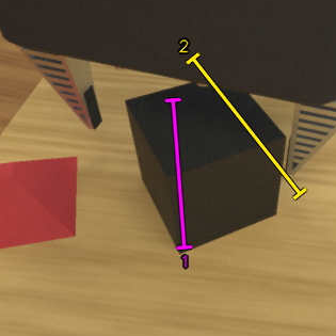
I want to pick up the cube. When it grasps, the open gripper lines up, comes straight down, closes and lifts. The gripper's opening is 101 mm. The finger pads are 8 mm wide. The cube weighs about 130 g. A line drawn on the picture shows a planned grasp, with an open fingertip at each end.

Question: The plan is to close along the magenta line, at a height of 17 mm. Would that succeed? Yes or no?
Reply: Yes
